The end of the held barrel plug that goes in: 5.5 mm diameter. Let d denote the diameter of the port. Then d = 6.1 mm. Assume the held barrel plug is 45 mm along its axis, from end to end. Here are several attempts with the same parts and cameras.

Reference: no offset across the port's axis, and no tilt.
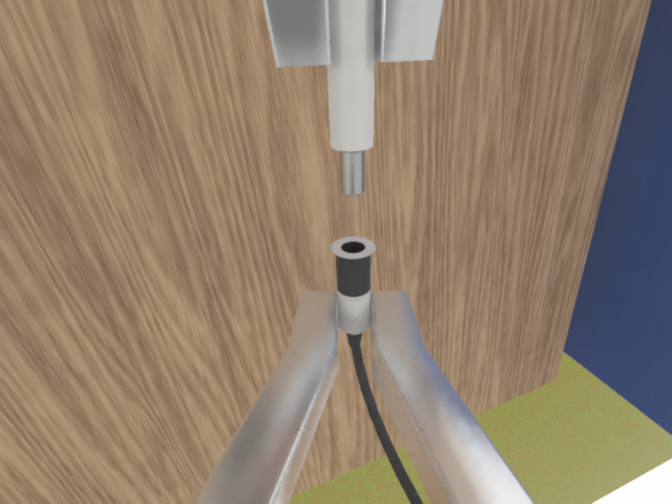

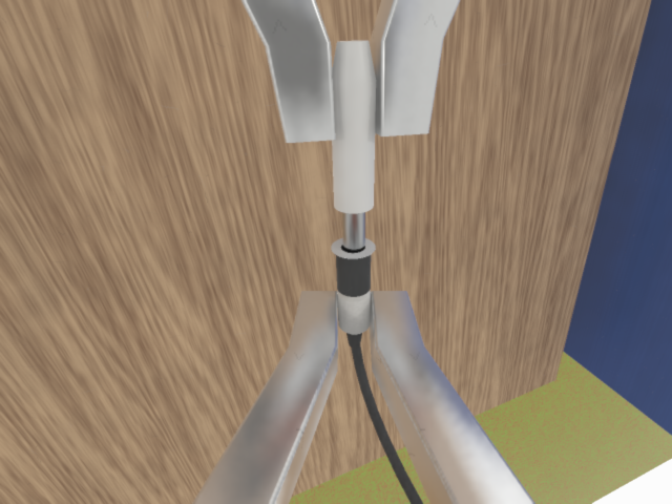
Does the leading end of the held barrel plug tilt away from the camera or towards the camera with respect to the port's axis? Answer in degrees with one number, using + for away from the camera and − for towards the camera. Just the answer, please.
0
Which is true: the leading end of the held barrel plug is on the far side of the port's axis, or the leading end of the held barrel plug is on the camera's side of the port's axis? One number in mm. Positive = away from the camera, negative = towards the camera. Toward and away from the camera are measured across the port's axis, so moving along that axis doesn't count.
0.0

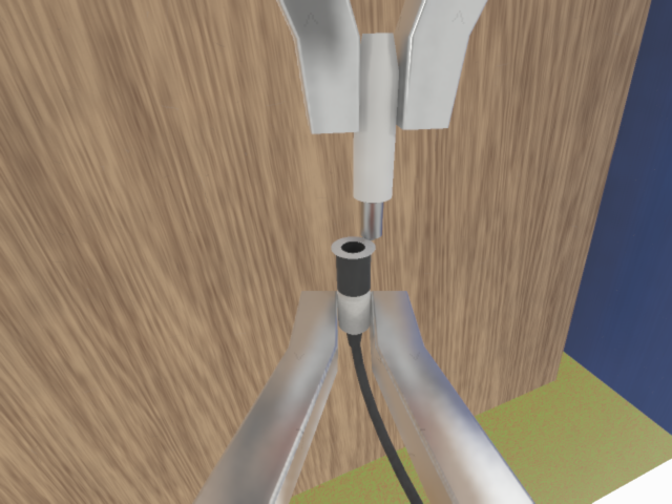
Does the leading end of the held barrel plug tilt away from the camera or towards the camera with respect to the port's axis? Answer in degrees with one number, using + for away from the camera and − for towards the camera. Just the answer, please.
-1
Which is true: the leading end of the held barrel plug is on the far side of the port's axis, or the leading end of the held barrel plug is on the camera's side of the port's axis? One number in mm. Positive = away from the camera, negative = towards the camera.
3.1

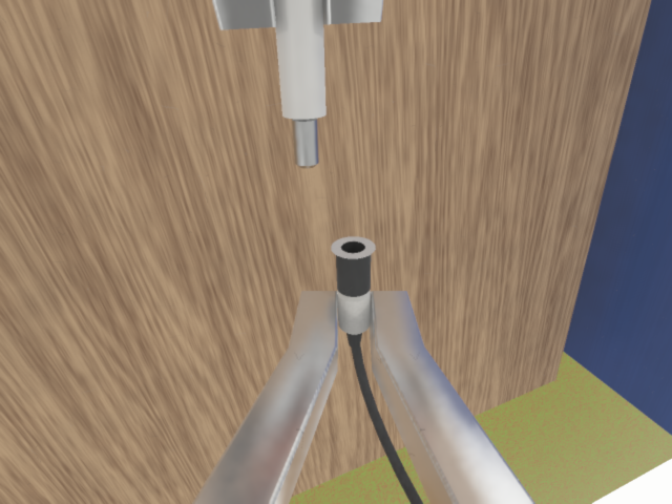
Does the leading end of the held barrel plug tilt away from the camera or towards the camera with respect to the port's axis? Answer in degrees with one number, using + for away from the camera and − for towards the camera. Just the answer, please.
-1
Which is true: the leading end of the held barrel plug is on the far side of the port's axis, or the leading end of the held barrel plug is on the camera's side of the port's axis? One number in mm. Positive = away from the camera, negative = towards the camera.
2.4
